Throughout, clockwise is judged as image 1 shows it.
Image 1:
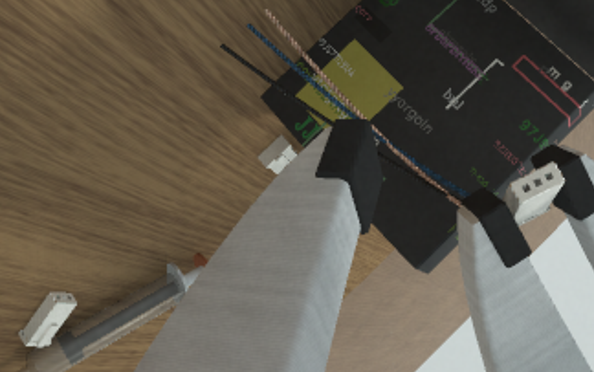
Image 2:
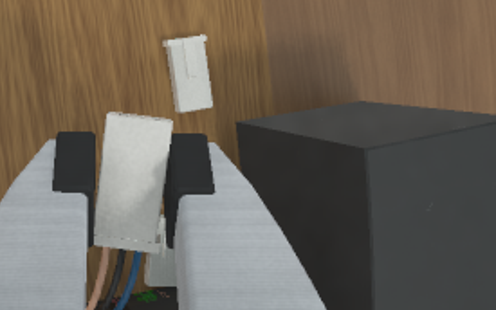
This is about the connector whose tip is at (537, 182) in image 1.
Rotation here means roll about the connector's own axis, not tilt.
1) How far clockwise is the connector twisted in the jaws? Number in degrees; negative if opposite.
+4

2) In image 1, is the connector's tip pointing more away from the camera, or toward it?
toward
